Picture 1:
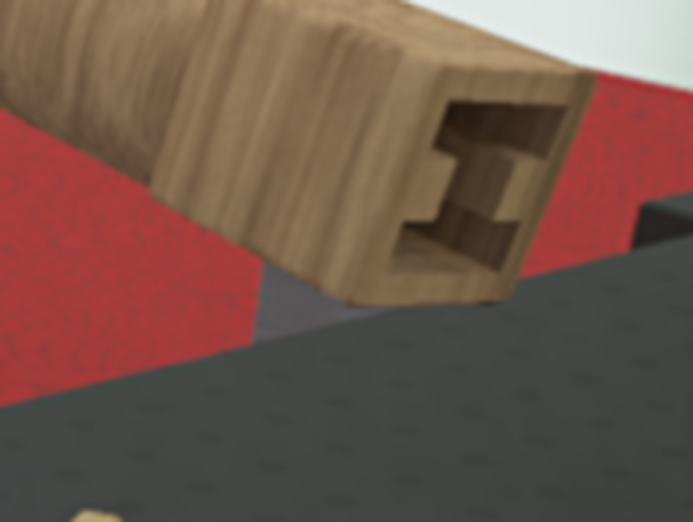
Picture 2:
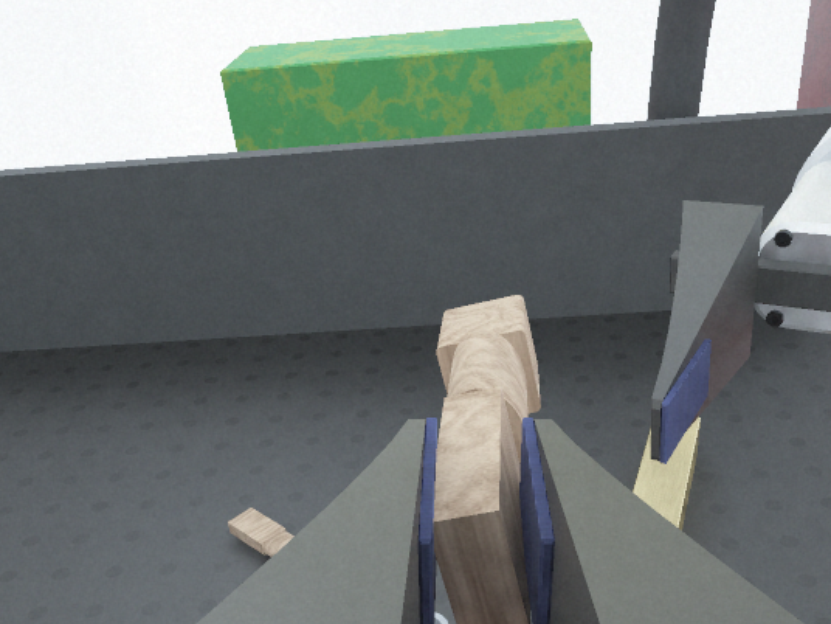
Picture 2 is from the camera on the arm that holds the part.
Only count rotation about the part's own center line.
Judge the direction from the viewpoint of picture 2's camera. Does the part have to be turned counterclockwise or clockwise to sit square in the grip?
Clockwise

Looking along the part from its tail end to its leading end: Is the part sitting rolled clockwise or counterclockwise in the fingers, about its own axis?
Counterclockwise

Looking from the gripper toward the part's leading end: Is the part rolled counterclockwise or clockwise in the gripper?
Counterclockwise
